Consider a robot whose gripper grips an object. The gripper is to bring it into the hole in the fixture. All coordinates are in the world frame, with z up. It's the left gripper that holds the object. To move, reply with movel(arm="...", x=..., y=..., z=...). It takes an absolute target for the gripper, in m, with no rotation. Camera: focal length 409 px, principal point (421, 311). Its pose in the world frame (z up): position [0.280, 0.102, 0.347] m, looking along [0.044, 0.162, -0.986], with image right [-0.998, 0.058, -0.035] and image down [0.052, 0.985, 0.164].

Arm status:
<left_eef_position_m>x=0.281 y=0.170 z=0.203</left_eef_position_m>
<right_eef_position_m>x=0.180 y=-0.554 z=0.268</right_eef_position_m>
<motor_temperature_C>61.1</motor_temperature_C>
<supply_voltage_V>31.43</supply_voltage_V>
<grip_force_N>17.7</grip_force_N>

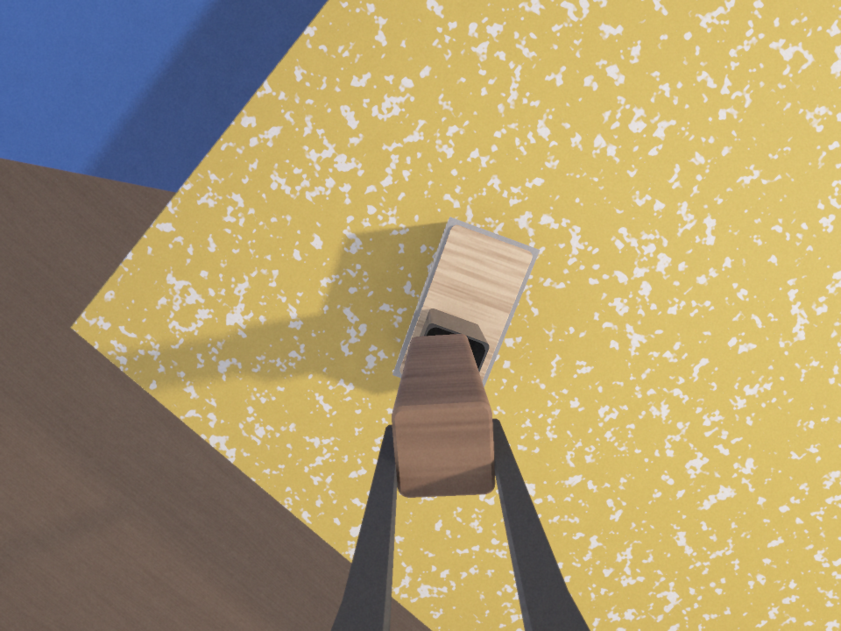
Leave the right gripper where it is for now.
movel(arm="right", x=0.180, y=-0.554, z=0.268)
